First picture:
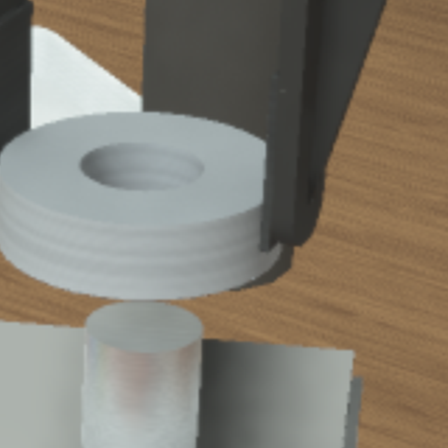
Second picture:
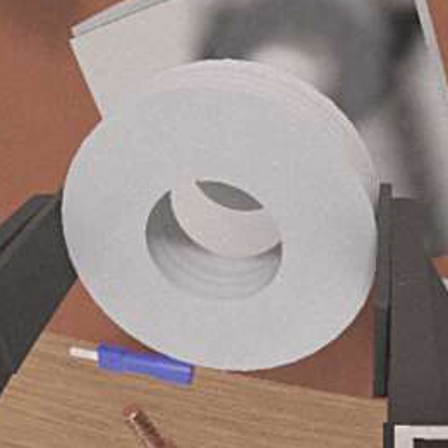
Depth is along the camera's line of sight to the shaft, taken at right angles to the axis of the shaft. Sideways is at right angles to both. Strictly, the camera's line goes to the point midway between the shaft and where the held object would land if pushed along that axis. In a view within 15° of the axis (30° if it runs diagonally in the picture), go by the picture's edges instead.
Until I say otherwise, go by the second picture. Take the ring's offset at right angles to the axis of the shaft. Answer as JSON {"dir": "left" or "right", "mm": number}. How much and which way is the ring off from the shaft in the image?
{"dir": "right", "mm": 1.8}
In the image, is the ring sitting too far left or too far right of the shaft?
Right
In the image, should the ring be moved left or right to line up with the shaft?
Left
